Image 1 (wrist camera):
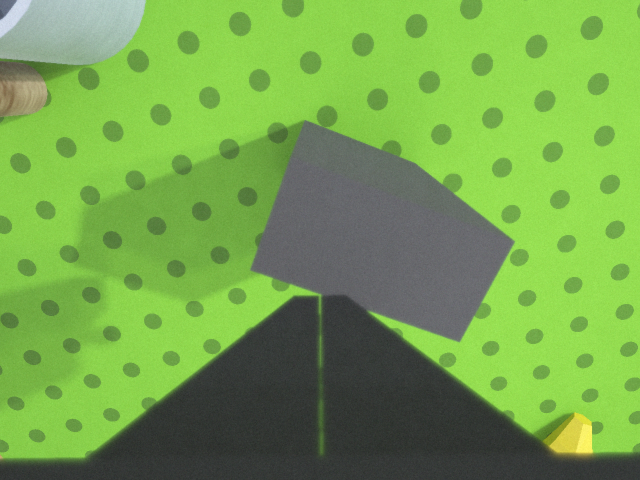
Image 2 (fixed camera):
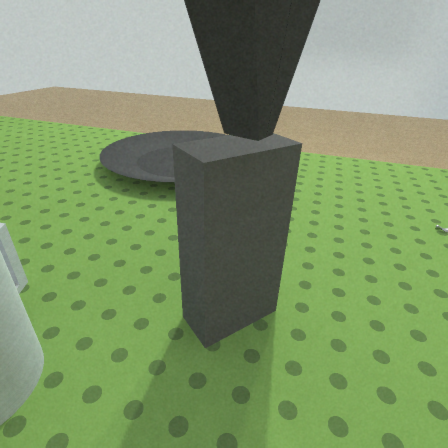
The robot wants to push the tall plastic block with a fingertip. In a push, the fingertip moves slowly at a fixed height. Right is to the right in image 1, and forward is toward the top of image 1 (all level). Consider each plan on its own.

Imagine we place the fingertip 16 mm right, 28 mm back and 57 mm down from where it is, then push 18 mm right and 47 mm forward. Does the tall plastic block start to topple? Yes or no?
Yes

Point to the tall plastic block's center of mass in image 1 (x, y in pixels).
(359, 198)

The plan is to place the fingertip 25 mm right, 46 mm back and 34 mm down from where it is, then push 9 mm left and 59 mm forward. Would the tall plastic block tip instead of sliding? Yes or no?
Yes

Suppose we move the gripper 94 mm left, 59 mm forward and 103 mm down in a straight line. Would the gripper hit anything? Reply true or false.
true
